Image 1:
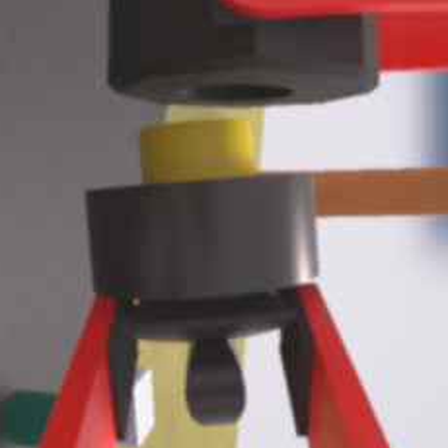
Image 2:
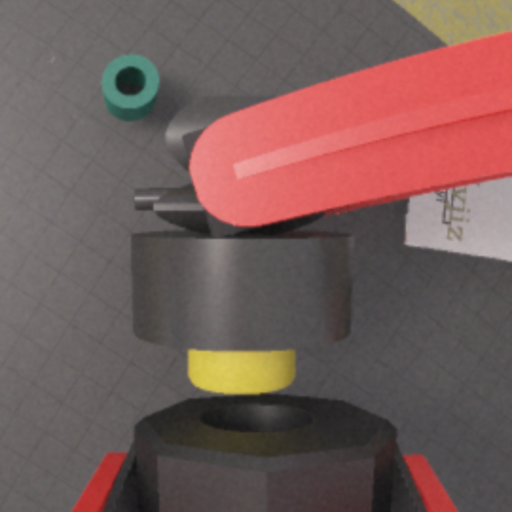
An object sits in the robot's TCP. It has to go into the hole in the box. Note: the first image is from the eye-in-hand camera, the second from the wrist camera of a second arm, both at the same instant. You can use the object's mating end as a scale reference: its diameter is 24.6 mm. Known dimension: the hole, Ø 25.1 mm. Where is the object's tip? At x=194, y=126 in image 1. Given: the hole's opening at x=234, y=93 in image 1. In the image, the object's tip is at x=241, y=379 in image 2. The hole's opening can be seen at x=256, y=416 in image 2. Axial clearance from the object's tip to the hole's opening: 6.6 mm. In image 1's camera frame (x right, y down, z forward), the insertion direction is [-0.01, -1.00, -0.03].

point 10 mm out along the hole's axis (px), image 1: x=235, y=140
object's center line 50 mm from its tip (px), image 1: x=212, y=352
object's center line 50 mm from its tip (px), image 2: x=242, y=160
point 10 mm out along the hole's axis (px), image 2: x=256, y=372
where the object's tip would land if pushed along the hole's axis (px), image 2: x=241, y=407
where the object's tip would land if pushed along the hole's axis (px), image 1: x=194, y=96
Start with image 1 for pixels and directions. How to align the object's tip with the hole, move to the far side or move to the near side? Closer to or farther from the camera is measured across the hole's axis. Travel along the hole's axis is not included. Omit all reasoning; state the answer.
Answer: near side
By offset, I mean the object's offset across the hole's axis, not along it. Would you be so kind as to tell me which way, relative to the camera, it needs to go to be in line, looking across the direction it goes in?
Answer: Toward the camera
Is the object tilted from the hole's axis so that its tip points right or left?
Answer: left
